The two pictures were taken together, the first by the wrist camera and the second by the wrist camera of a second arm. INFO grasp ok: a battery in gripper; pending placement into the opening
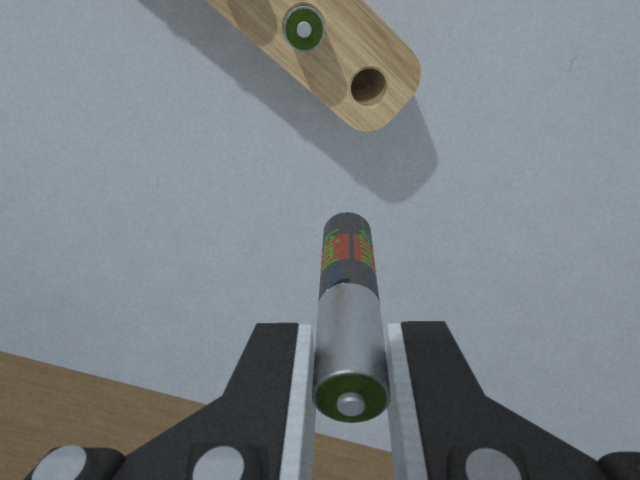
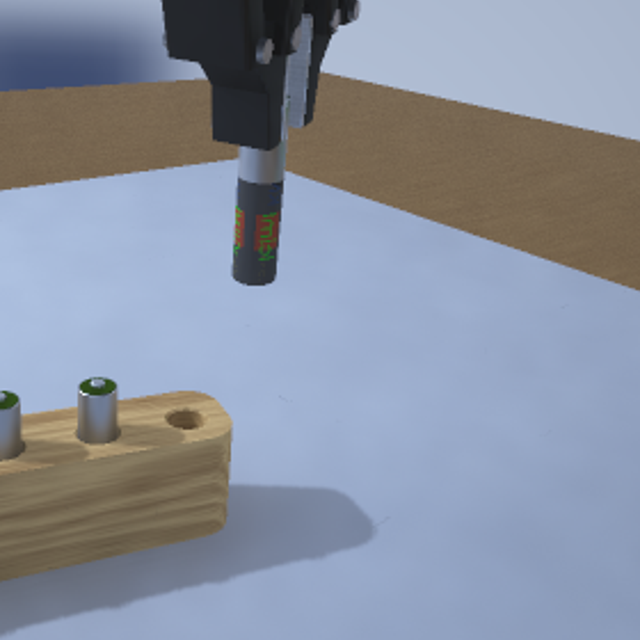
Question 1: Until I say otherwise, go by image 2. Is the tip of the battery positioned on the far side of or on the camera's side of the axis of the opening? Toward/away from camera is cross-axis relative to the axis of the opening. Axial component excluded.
camera's side

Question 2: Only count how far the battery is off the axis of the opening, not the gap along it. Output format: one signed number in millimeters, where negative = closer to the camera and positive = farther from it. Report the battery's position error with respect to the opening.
-19.6

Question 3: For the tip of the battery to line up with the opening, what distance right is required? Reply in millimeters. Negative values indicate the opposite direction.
-15.2

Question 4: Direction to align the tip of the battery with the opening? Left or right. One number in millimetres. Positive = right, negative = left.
-15.2

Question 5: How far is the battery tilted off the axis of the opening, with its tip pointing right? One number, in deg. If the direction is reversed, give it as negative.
0

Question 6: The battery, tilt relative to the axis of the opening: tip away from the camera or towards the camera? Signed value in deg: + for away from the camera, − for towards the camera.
5

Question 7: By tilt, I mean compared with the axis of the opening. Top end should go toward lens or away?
away

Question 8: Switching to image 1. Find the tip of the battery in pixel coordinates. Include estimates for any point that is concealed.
(347, 232)

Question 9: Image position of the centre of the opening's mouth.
(369, 88)

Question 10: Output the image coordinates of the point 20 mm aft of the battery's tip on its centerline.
(348, 288)

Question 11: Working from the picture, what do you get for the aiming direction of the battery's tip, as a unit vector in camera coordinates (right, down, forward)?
[0.04, -0.52, 0.85]

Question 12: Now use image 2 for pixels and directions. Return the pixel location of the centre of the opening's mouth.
(187, 418)

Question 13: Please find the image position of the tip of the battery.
(253, 277)

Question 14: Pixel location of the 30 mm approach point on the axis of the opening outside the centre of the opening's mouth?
(190, 319)

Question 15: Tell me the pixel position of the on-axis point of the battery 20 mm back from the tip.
(259, 198)

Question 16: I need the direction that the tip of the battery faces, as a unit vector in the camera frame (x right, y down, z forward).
[-0.06, 0.89, 0.46]

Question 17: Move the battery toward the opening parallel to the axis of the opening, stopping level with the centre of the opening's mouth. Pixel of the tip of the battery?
(241, 458)

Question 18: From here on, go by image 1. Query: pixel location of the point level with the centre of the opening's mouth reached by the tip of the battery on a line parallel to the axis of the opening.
(332, 160)

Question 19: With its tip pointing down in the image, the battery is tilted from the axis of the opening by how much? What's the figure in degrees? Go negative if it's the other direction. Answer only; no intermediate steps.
-2

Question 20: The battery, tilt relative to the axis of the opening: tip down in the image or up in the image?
up
